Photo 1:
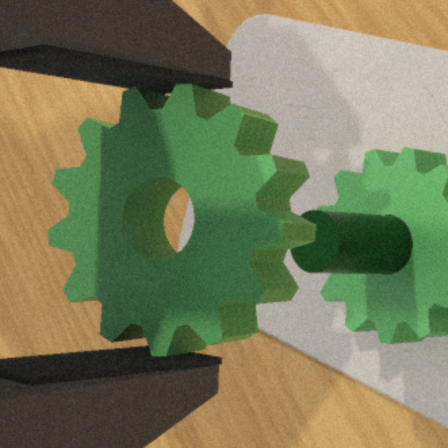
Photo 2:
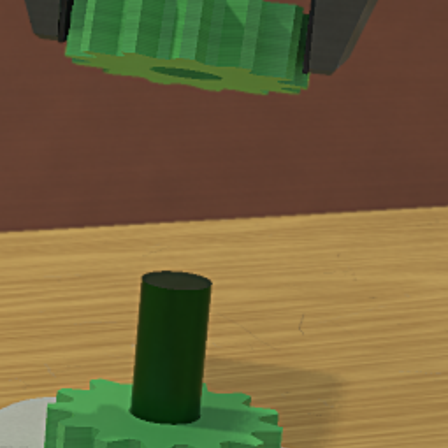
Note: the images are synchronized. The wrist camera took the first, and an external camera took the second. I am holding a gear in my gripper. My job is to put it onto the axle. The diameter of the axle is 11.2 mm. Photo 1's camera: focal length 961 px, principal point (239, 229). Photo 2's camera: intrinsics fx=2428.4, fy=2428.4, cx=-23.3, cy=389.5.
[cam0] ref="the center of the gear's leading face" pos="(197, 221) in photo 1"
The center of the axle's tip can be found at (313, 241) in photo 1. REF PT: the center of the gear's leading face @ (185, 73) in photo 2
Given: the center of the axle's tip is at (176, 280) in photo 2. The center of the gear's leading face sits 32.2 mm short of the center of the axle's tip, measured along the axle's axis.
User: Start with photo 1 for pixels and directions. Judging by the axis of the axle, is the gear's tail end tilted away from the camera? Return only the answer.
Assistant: No

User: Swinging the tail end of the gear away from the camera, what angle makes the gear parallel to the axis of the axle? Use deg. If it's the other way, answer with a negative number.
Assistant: 17

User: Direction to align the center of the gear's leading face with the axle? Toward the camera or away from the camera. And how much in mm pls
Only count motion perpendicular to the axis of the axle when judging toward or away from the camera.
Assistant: 4.0 mm away

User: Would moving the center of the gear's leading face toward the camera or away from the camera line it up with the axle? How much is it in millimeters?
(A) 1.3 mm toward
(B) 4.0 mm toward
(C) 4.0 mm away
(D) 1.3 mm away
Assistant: C
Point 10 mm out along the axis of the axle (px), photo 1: (275, 239)
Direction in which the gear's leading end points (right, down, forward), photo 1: [0.45, 0.03, 0.89]
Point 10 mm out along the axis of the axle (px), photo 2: (182, 219)
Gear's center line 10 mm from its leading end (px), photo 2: (195, 10)
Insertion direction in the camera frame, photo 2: [-0.06, 0.95, 0.31]
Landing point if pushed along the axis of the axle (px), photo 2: (168, 272)
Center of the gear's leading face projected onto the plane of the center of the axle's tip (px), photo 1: (332, 229)

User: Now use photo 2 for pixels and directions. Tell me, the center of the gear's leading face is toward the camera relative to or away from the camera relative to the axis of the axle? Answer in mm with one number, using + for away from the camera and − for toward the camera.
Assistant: 4.4

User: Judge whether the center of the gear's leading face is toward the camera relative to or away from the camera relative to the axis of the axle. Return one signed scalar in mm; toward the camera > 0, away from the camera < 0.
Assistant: -4.4
